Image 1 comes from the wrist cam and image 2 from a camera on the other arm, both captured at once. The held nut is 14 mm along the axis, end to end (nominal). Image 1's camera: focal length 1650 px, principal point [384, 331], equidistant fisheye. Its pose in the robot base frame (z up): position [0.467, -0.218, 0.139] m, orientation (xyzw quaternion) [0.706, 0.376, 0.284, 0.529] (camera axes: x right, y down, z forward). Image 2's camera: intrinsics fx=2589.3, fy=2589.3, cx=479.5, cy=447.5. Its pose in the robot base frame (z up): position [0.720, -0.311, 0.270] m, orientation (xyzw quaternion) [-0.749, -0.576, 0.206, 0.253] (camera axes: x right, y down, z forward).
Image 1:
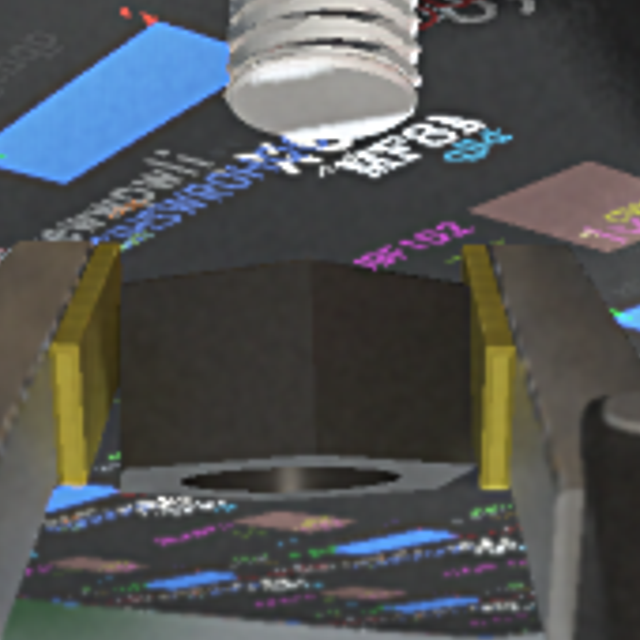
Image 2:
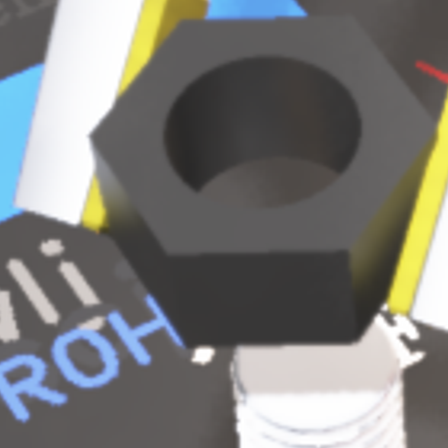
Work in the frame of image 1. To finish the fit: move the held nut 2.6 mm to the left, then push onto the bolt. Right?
Not yet. That move goes the wrong way. Swing the held nut's back end 2 degrees to the left and 5 degrees toward the viewer, pivoting on its leading end. Shift the held nut 2.6 mm to the right. Then guide it straight on.
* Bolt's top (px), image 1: [322, 105]
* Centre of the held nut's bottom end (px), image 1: [286, 304]
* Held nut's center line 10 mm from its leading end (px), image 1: [289, 433]
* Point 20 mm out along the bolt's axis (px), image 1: [319, 344]
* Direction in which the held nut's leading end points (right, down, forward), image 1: [-0.04, -0.98, 0.20]
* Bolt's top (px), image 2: [315, 360]
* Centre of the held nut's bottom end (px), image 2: [275, 230]
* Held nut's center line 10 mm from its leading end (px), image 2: [266, 158]
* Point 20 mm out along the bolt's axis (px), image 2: [300, 213]
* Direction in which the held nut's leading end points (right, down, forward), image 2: [0.01, 0.55, 0.84]
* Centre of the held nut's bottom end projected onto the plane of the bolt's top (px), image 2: [289, 352]
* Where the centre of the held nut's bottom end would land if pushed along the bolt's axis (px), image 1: [289, 104]
